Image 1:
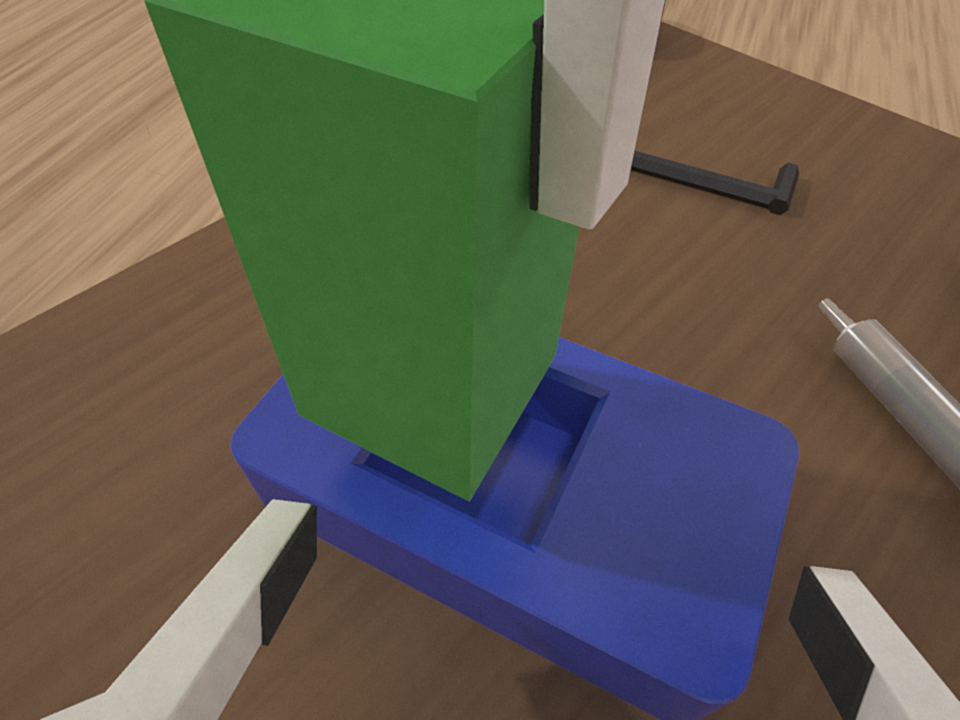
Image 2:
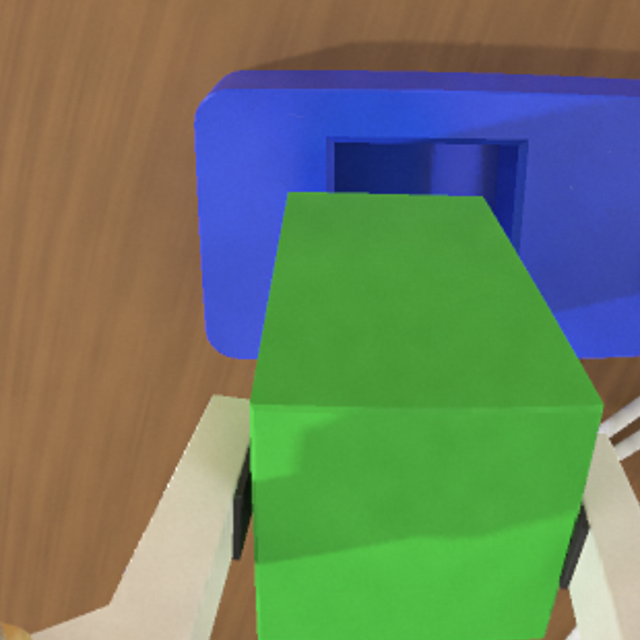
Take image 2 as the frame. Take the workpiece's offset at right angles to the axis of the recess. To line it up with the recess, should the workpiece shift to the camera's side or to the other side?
the camera's side
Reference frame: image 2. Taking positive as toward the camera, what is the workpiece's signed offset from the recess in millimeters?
-3.1 mm
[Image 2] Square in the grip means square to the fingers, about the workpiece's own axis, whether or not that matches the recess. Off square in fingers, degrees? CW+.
-4°
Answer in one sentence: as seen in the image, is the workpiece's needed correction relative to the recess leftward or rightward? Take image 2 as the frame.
Its needed correction is rightward.
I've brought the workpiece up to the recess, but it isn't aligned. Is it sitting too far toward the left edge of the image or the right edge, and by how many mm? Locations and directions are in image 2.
The left edge, 12.5 mm
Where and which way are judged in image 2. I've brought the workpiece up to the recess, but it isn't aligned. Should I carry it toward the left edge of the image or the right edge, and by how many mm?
The right edge, 12.5 mm
